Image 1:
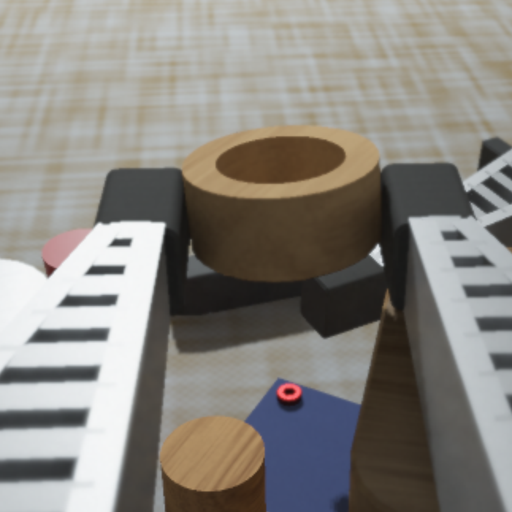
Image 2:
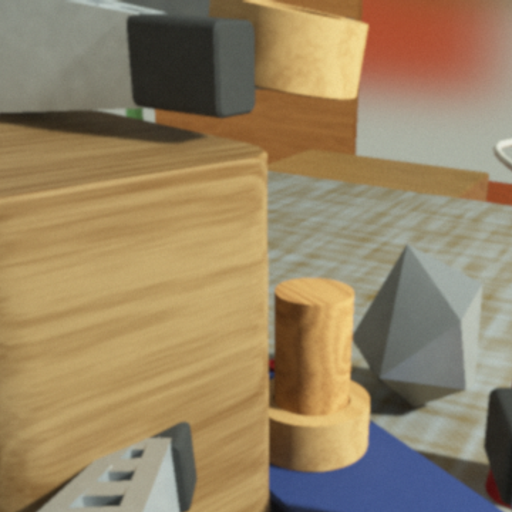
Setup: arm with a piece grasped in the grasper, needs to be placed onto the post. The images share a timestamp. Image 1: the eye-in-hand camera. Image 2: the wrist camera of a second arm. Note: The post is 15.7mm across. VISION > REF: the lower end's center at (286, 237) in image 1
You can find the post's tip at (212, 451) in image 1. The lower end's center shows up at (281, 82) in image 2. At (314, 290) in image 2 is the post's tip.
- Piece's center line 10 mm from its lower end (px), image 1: (281, 166)
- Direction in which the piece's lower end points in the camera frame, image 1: [0.06, 0.91, 0.41]
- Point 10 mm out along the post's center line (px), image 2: (315, 241)
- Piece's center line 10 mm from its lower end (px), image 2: (289, 15)
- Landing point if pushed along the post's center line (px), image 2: (280, 306)
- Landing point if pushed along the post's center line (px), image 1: (287, 454)
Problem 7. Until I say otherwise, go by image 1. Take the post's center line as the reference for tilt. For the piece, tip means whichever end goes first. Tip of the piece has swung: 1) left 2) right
2
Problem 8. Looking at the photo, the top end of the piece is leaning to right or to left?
left
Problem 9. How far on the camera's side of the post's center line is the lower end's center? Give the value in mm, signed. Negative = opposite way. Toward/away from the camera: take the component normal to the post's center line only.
+1.4
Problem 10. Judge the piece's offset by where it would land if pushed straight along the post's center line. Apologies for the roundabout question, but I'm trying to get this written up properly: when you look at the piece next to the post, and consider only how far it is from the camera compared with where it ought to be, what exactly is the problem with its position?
It's too close to the camera
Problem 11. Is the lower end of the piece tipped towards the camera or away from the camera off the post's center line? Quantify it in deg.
7° towards
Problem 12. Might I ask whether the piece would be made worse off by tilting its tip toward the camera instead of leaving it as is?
Yes
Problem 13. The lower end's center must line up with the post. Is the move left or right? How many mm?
11.3 mm left
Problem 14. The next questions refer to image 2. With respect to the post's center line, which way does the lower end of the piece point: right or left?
Left
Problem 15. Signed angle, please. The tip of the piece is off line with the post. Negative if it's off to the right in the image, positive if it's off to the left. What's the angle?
8°
